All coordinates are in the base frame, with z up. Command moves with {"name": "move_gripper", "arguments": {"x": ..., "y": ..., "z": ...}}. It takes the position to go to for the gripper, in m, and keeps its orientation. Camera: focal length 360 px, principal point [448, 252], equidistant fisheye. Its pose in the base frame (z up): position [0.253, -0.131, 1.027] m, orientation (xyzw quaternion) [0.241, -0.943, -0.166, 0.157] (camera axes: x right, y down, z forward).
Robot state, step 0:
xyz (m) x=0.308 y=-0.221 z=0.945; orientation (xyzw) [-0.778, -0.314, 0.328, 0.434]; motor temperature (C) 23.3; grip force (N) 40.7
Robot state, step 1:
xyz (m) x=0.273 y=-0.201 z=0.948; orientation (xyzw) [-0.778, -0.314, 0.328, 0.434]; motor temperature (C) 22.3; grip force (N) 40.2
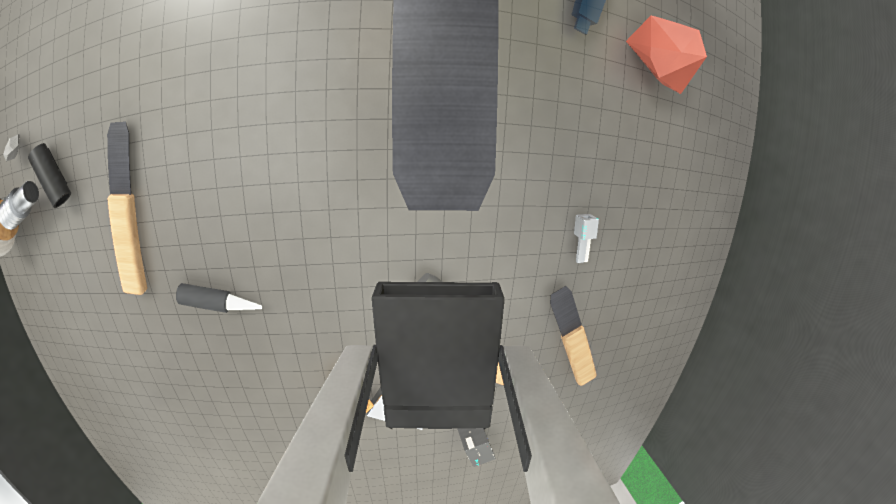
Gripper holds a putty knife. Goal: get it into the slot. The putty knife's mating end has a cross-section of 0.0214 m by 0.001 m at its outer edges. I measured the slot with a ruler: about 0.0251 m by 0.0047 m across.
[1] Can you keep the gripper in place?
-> {"name": "move_gripper", "arguments": {"x": 0.273, "y": -0.201, "z": 0.948}}
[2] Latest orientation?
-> [-0.778, -0.314, 0.328, 0.434]
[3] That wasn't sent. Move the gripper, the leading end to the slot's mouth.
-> {"name": "move_gripper", "arguments": {"x": 0.266, "y": -0.185, "z": 0.952}}
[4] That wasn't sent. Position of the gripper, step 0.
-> x=0.308 y=-0.221 z=0.945
